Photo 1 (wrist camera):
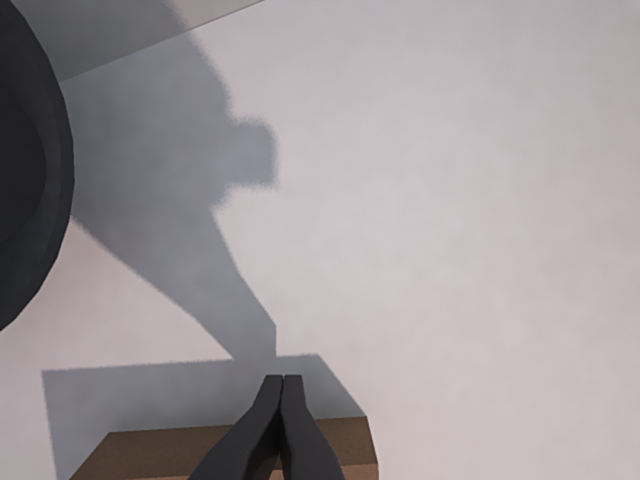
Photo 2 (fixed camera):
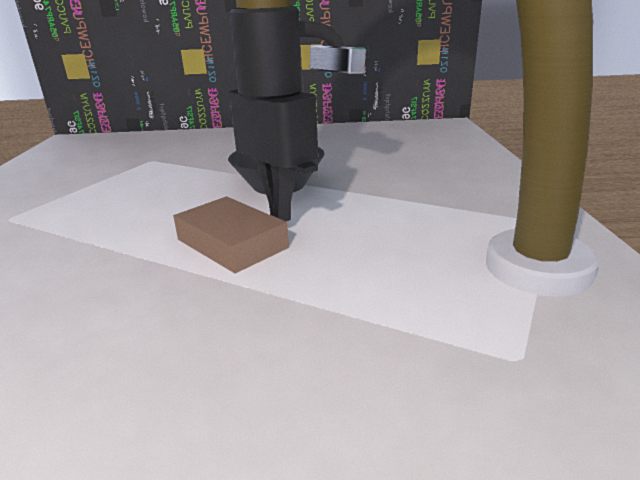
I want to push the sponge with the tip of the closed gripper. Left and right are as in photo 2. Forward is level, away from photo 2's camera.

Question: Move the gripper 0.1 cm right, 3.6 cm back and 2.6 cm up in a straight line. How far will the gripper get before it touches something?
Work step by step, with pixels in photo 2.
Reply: Path of the gripper's tip: [281, 220] to [277, 211]
Height above the table: 1.5 cm to 4.1 cm
After 1.6 cm, a finger hits the sponge at [276, 217].
Answer: About 1.6 cm
